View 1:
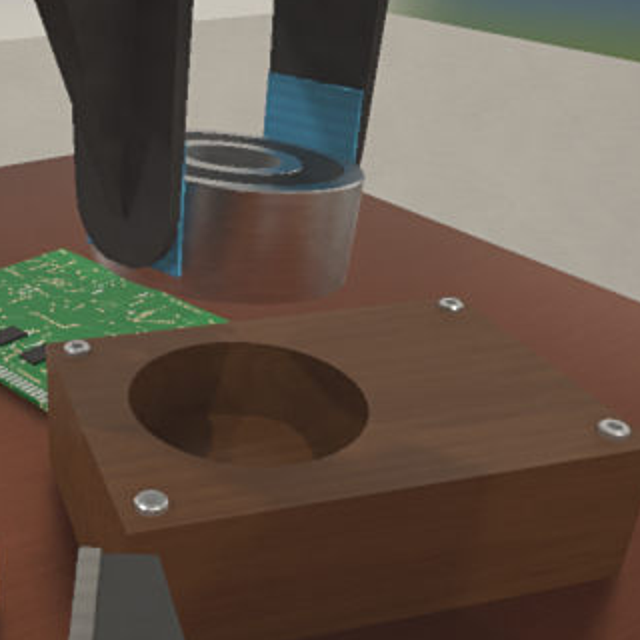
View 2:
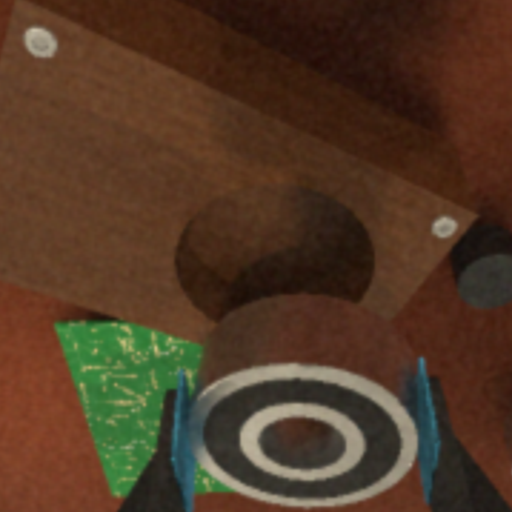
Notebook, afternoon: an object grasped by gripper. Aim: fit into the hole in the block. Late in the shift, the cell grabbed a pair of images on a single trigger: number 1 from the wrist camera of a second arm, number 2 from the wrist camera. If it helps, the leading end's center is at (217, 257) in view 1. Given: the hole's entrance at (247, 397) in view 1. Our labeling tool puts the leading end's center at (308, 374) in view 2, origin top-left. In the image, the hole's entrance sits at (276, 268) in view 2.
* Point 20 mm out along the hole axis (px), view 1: (255, 302)
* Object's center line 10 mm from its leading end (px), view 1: (224, 202)
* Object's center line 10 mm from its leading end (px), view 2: (305, 411)
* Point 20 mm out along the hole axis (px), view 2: (277, 329)
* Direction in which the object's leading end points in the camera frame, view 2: [0.04, -0.73, 0.69]
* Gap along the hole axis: 29 mm
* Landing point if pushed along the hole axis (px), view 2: (303, 281)
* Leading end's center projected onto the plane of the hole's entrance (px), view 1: (208, 400)

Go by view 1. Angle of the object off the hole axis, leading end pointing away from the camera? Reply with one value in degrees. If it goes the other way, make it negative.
-5

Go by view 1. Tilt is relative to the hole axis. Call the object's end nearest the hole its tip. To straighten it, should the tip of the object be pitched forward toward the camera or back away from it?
The tip should be pitched back away from the camera.

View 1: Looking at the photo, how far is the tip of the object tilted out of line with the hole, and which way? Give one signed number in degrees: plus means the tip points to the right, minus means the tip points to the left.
-4°

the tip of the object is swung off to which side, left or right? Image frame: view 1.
left

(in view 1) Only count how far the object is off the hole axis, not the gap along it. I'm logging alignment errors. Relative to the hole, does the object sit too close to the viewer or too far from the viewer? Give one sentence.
It sits too close to the viewer.

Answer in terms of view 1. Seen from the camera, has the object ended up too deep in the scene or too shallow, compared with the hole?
Too shallow

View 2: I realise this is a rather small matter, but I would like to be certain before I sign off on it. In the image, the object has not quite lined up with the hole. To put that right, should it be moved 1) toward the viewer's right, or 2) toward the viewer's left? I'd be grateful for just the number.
2

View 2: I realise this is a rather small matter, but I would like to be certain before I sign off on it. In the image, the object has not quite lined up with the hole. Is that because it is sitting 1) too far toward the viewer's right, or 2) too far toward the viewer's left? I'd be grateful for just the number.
1
